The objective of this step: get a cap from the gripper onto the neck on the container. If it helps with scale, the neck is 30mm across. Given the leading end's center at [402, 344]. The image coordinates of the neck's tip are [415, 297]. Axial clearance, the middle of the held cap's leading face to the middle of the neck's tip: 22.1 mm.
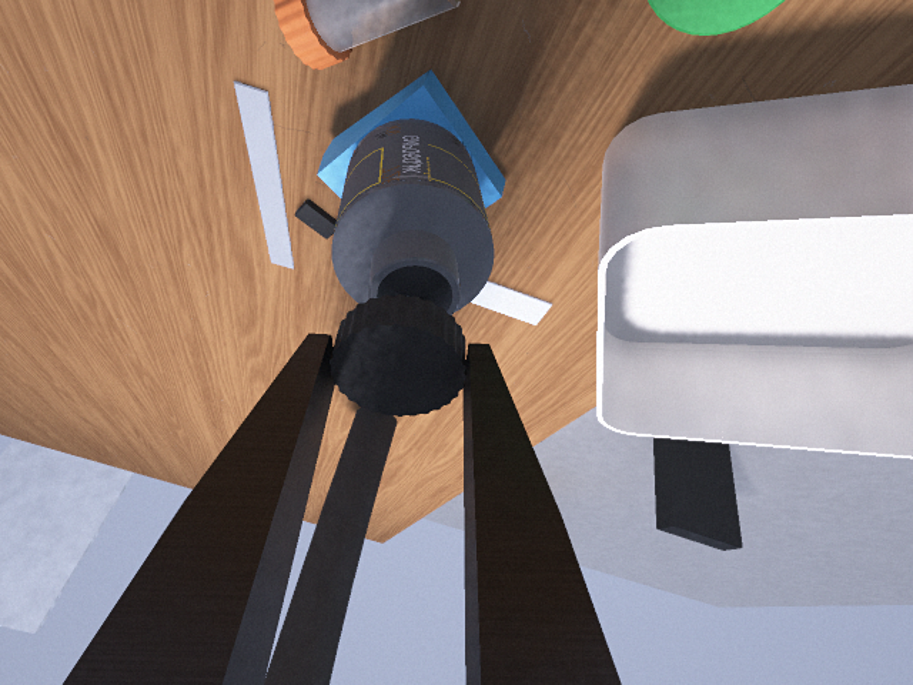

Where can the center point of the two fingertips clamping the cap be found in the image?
[400, 357]
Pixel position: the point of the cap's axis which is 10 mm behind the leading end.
[399, 370]
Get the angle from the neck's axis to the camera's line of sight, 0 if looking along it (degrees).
38°
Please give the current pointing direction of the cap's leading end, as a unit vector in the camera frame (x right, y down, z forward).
[0.00, -0.69, 0.72]
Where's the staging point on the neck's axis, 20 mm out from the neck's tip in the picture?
[416, 339]
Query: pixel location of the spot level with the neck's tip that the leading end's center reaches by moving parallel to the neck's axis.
[402, 297]
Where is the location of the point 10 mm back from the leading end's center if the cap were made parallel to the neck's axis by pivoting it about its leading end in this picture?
[401, 370]
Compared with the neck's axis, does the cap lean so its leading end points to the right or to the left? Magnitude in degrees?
right, 4°
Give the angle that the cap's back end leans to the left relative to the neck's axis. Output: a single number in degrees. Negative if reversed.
4
